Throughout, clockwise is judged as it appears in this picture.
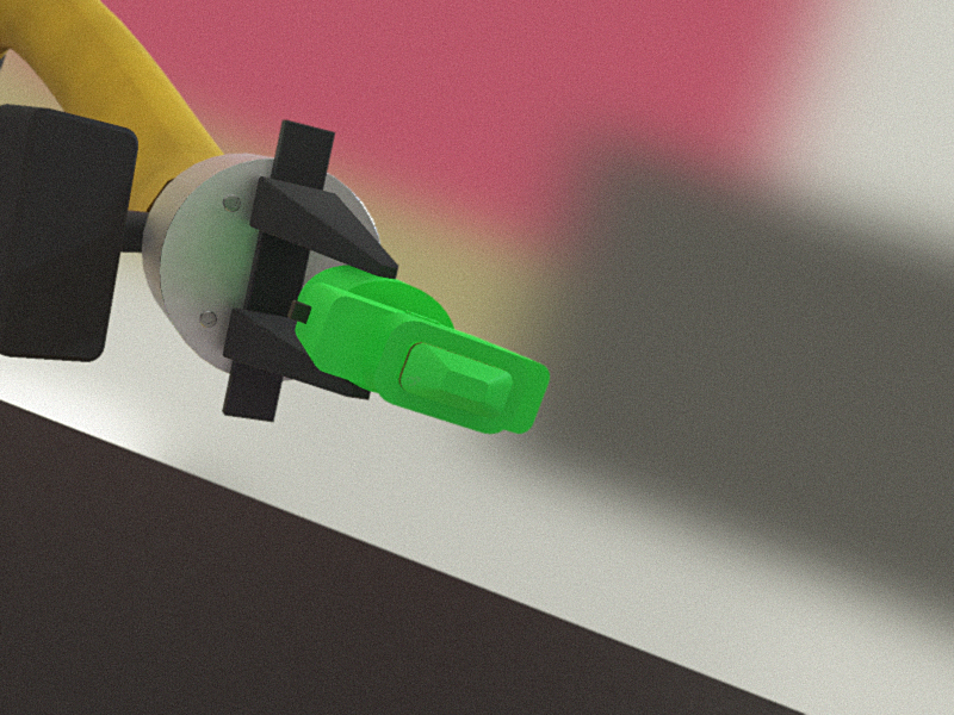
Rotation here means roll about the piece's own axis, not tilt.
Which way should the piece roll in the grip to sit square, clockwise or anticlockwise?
anticlockwise
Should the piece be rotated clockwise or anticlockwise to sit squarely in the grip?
anticlockwise
